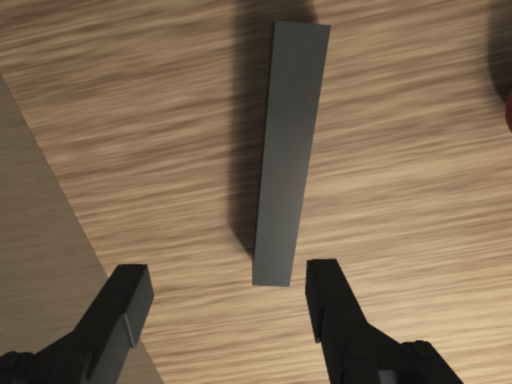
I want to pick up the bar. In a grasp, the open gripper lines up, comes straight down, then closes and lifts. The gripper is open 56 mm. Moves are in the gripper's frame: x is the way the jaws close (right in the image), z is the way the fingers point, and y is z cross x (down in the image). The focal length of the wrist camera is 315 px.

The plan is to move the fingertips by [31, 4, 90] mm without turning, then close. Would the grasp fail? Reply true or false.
true

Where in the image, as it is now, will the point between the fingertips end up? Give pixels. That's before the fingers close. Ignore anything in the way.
[287, 181]

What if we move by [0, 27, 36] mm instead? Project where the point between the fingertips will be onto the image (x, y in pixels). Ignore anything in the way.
[236, 271]

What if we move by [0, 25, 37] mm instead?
[236, 265]

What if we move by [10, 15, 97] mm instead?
[254, 193]

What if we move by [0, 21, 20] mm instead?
[234, 283]

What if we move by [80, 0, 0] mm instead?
[447, 272]

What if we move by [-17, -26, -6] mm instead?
[167, 228]
